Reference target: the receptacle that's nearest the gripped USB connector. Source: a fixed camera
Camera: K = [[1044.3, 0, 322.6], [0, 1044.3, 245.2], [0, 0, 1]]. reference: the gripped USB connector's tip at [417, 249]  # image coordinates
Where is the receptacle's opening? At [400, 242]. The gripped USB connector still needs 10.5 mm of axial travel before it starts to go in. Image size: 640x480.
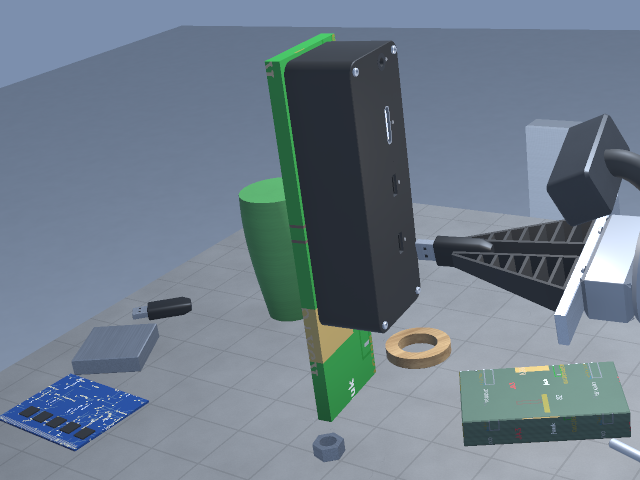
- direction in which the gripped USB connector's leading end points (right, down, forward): [-0.90, -0.06, 0.44]
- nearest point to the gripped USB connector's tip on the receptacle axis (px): [417, 244]
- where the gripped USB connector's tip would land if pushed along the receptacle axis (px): [401, 247]
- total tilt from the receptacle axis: 3°
